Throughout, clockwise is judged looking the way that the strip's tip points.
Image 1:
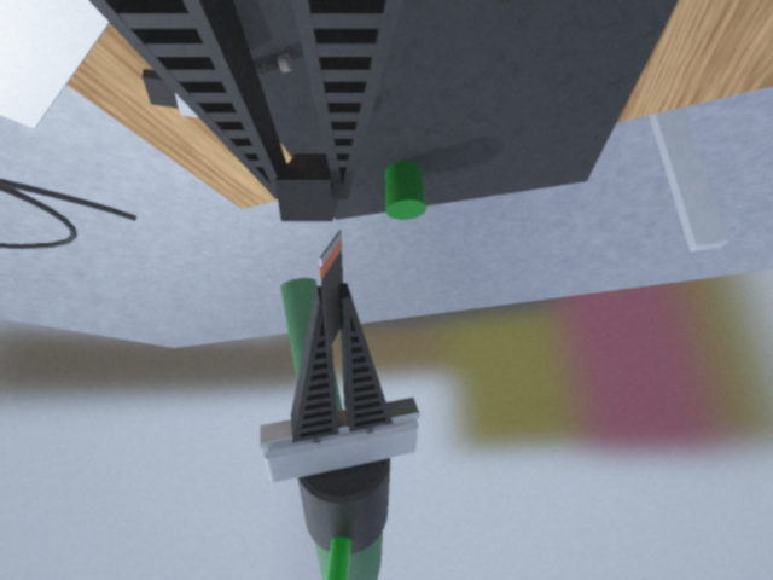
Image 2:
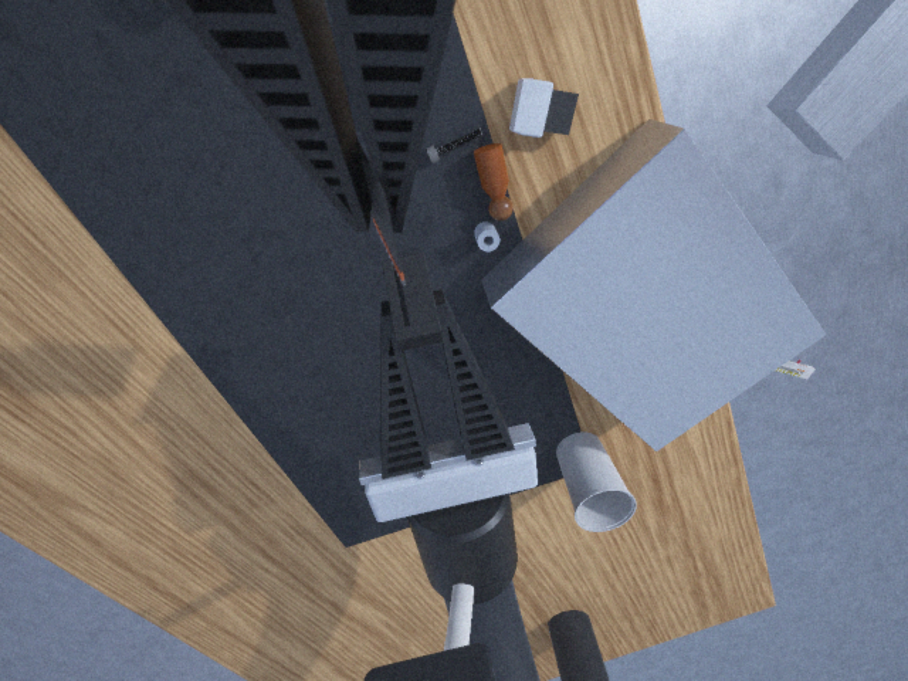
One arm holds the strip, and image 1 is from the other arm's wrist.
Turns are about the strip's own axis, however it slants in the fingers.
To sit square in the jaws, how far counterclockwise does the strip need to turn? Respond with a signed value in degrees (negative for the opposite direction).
-27
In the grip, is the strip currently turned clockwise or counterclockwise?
Counterclockwise
